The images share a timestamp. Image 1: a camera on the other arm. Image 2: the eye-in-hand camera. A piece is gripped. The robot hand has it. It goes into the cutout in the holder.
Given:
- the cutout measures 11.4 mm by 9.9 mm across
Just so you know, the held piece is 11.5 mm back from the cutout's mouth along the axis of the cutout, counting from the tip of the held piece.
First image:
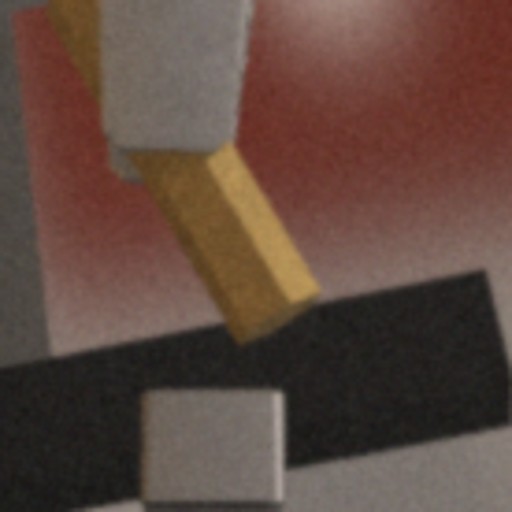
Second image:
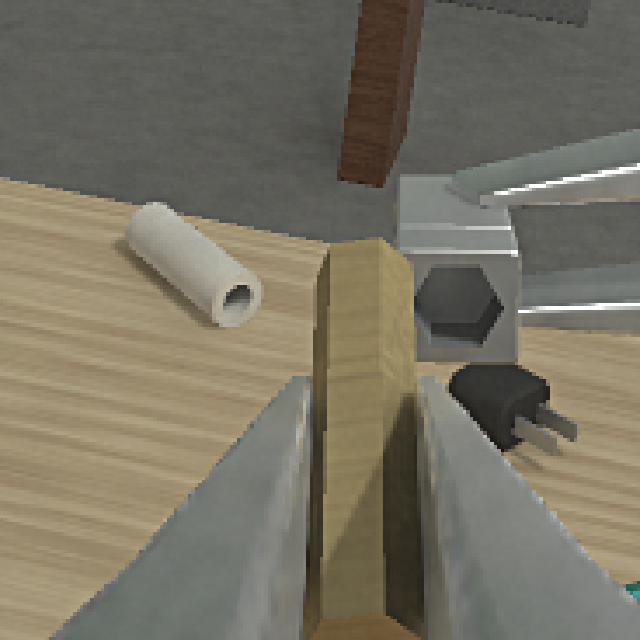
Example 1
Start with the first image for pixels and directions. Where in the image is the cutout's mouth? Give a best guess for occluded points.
[213, 404]
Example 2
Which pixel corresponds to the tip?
[279, 318]
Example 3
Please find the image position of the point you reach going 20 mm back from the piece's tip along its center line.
[190, 167]
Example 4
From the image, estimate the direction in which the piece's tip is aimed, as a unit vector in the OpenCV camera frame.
[0.50, 0.82, -0.27]
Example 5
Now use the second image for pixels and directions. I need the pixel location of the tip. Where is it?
[364, 271]
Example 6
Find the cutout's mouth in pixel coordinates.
[456, 307]
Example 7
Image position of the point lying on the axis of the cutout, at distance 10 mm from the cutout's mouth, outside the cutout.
[458, 333]
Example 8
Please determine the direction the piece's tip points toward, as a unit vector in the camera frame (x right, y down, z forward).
[0.00, -0.54, 0.84]
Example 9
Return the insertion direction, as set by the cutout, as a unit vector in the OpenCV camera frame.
[0.03, -0.05, 1.00]
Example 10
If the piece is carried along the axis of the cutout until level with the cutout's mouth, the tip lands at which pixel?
[367, 245]
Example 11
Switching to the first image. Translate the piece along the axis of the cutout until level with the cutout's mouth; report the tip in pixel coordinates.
[281, 422]
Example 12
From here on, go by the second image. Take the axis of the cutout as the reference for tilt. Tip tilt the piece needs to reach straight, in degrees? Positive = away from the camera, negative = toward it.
+30°
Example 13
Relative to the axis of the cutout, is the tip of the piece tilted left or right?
Left
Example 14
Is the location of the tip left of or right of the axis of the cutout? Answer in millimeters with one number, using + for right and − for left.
-11
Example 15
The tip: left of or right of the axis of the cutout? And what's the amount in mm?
11 mm left
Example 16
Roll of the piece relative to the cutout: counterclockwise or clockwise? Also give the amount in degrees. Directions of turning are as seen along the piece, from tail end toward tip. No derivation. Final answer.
11 degrees counterclockwise
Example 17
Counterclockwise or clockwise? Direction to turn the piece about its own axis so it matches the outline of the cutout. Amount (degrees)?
11 degrees clockwise
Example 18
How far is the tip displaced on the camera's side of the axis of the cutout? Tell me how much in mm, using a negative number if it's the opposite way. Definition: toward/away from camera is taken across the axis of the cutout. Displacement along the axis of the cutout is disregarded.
7
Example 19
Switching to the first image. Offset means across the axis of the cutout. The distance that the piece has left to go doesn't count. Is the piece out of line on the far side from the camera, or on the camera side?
On the far side from the camera, 11 mm.
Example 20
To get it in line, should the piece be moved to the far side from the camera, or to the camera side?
To the camera side, 11 mm.
